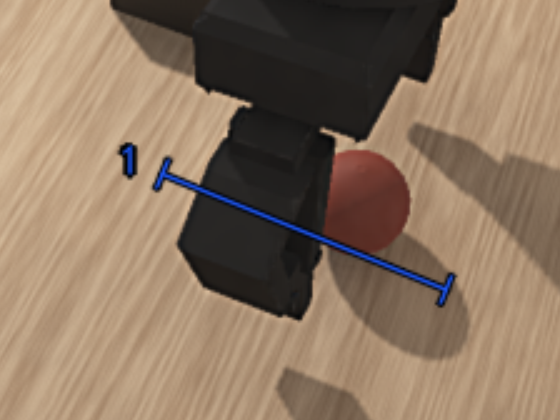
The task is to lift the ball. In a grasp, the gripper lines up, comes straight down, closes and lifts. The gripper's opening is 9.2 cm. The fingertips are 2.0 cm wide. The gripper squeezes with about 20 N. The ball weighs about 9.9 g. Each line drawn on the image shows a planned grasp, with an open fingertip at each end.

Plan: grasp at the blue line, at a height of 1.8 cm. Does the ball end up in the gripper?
No
